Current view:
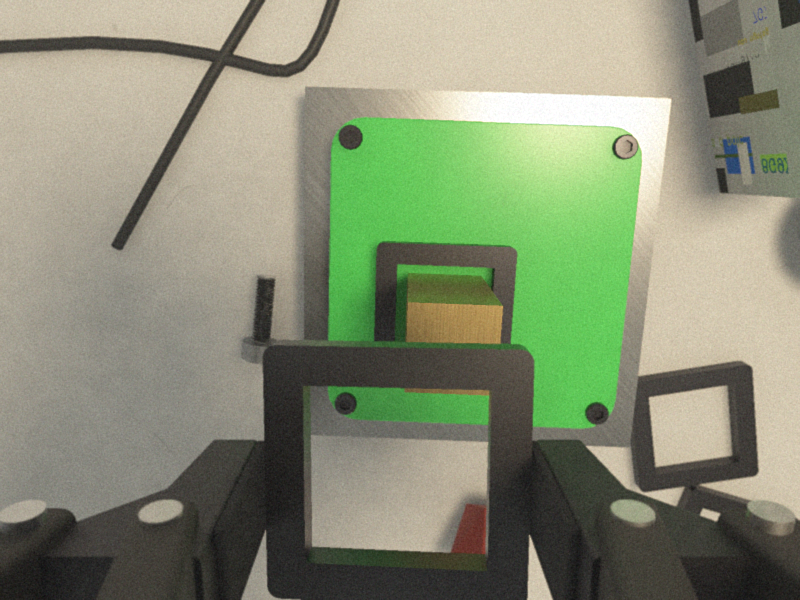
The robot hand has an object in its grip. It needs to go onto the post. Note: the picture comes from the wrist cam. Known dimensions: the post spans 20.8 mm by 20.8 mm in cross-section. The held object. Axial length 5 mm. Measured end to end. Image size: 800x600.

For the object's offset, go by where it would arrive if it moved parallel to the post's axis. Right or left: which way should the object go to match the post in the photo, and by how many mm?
Right, 12 mm
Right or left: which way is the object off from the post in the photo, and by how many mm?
Left, 12 mm
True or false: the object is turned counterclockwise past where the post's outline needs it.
True
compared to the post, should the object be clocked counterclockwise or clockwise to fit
clockwise
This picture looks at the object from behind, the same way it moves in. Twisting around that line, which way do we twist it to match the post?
Clockwise.
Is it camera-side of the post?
No.
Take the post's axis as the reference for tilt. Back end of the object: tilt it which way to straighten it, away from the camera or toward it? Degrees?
Away from the camera, 5.7°
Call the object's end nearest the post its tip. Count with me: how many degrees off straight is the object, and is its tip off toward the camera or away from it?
5.7 degrees, away from the camera.
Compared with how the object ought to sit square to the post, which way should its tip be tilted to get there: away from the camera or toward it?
Toward it
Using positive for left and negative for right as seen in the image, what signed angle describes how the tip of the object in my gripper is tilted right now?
-2.9°
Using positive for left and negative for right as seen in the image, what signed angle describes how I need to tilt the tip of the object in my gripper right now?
2.9°
